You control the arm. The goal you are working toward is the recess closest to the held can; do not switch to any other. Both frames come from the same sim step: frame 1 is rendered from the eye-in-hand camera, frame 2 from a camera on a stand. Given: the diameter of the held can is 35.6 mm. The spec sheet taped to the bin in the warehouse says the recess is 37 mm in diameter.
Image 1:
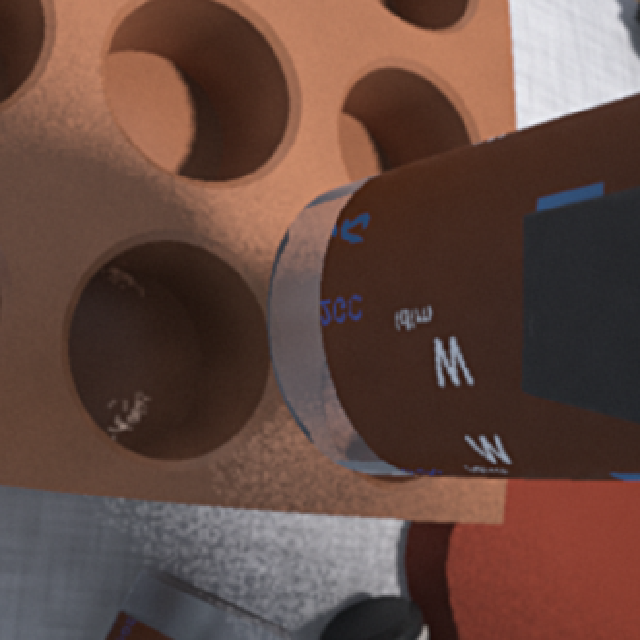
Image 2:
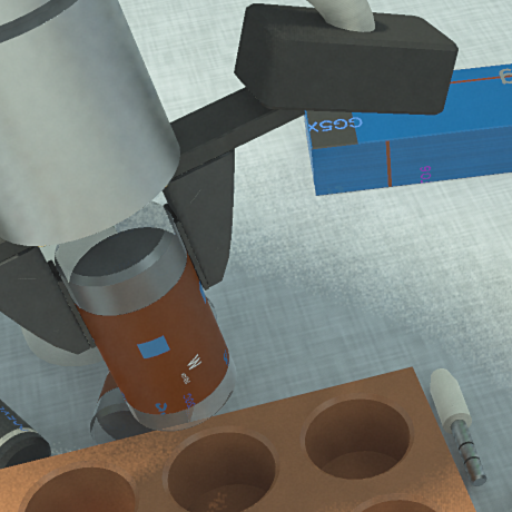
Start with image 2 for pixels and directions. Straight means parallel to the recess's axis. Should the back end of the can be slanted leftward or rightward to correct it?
It should be slanted rightward.
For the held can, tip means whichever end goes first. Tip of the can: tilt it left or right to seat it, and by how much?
Left by 9°
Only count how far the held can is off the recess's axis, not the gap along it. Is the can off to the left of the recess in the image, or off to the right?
It's off to the left.
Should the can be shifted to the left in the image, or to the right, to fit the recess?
It should be shifted to the right.
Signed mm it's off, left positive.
6.9 mm
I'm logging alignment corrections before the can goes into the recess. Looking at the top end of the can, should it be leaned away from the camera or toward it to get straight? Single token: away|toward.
away
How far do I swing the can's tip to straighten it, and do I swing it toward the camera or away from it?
2°, toward the camera
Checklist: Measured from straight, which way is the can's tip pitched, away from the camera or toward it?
The tip is pitched 2° away from the camera.
